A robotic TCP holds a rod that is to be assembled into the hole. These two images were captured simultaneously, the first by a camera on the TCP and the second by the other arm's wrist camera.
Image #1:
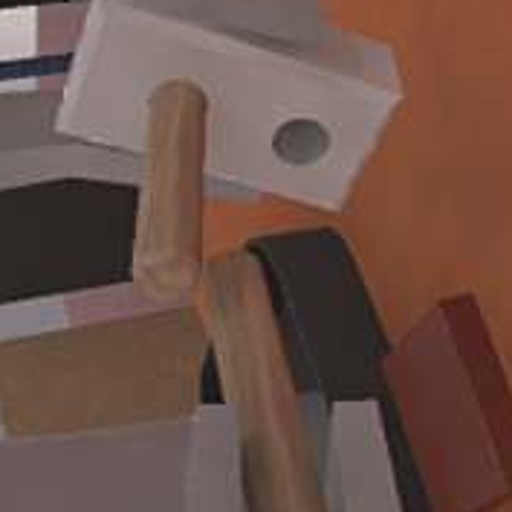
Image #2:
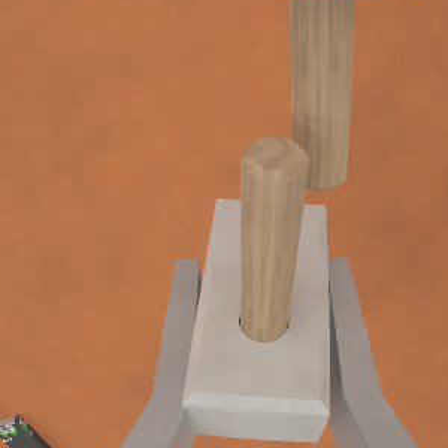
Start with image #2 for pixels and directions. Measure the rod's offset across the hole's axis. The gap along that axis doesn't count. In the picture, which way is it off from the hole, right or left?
right
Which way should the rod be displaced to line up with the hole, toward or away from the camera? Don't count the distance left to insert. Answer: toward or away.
away
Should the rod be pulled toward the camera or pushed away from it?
pushed
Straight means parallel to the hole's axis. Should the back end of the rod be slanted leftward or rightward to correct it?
It should be slanted rightward.
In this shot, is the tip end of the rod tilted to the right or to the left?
It's tilted to the right.
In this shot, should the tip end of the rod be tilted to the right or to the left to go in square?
It should be tilted to the left.
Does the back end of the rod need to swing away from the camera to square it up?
No
